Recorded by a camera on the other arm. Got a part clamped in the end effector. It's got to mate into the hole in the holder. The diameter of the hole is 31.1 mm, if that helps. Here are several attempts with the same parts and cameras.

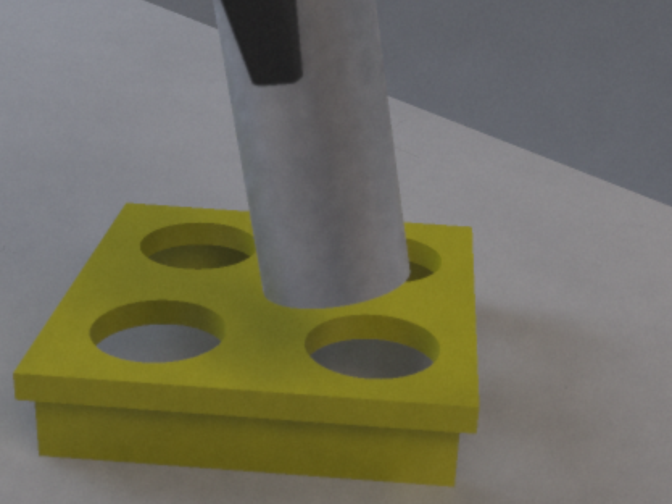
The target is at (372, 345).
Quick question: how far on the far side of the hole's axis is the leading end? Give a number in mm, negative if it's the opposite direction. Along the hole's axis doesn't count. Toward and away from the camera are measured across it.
-16.0

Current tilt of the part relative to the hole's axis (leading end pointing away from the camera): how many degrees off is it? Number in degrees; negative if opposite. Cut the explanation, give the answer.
-5

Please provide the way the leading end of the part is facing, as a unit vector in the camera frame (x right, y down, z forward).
[0.13, 0.93, 0.35]

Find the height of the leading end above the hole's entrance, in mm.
23.5 mm

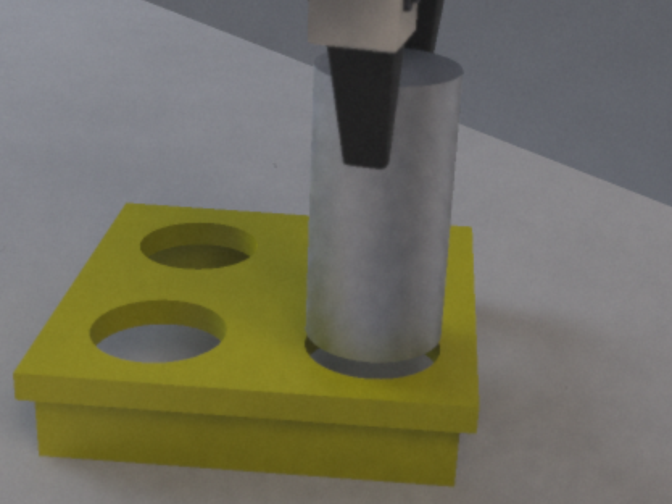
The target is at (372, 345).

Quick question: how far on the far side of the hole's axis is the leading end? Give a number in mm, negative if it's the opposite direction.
0.0

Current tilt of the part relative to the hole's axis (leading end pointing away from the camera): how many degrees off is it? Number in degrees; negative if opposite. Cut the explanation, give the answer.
0

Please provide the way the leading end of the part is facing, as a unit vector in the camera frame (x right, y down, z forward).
[-0.05, 0.90, 0.42]

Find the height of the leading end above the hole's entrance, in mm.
4.1 mm

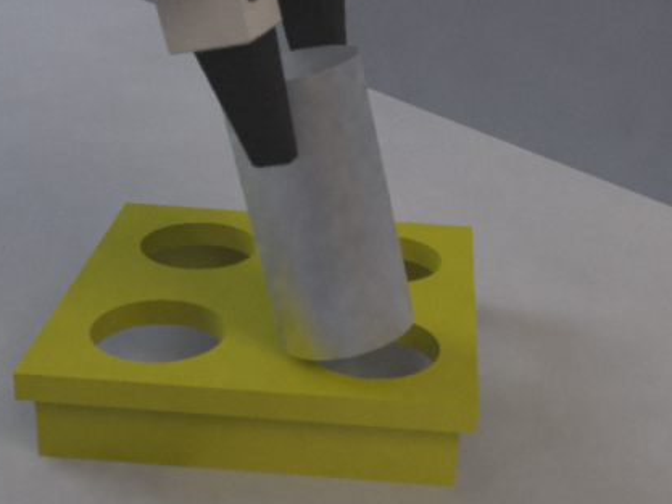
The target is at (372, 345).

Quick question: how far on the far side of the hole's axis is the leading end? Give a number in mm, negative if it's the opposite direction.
-0.3

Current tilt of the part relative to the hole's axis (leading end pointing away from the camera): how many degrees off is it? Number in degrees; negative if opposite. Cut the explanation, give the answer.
-3

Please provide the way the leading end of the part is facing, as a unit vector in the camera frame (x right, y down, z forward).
[0.20, 0.91, 0.36]

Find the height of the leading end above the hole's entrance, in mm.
4.1 mm

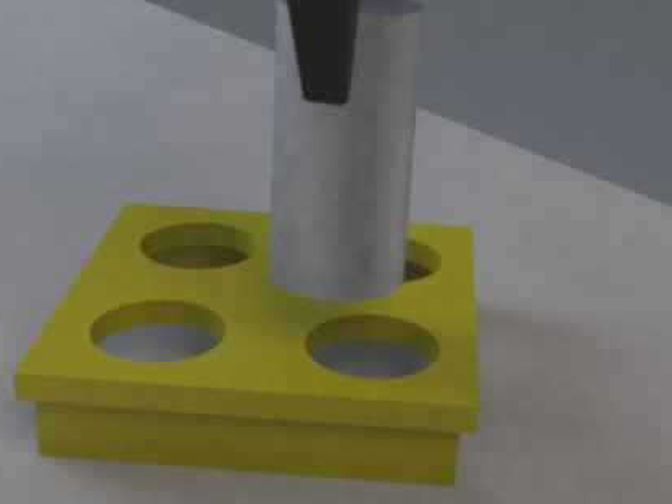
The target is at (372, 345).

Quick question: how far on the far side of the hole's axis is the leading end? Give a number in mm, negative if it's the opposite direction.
5.3

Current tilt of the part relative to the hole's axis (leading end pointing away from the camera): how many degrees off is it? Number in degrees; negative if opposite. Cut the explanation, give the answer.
-4

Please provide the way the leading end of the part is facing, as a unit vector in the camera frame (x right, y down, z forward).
[-0.06, 0.93, 0.36]

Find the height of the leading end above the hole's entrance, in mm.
14.7 mm
